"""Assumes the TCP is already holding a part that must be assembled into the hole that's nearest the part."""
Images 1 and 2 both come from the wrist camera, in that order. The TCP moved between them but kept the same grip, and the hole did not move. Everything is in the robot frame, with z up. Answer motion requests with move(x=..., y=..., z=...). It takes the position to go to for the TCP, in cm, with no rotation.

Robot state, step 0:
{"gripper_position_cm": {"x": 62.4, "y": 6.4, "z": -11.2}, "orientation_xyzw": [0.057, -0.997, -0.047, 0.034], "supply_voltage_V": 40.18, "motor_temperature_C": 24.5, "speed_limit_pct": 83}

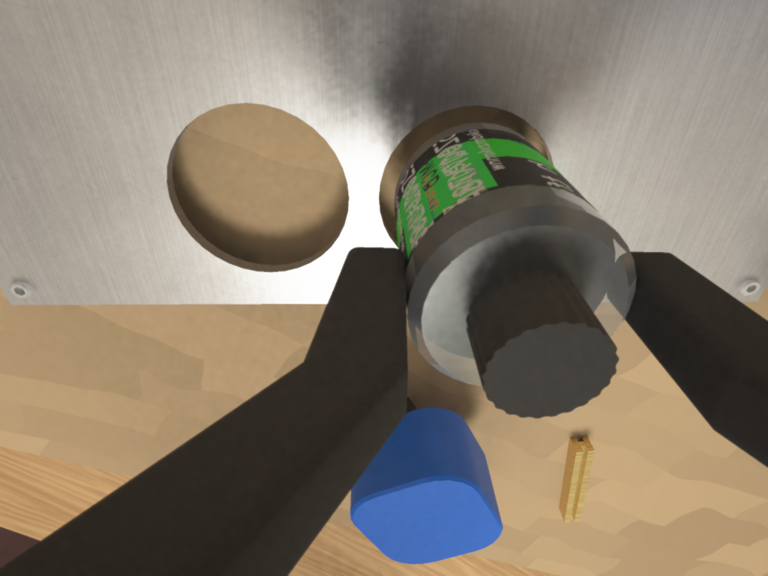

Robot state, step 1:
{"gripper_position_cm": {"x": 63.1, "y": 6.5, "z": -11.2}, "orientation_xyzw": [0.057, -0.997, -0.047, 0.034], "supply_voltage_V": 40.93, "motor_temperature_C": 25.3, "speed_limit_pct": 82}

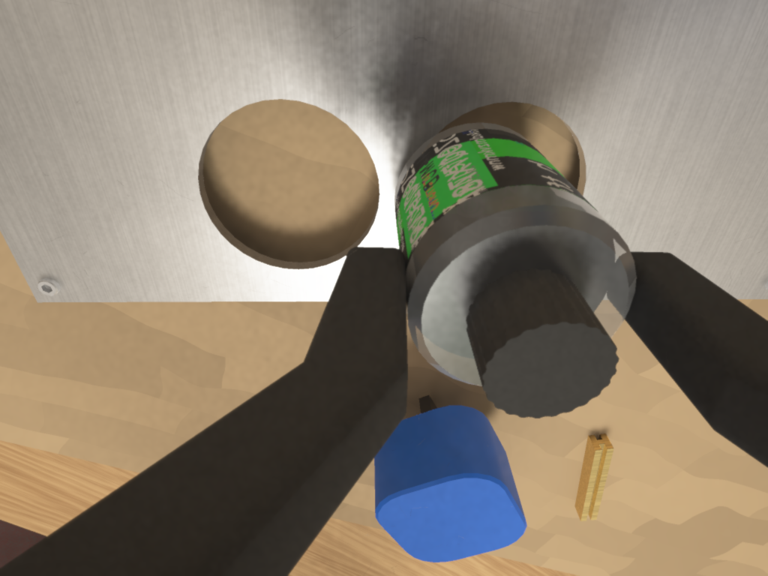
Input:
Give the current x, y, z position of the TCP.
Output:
{"x": 63.1, "y": 6.5, "z": -11.2}
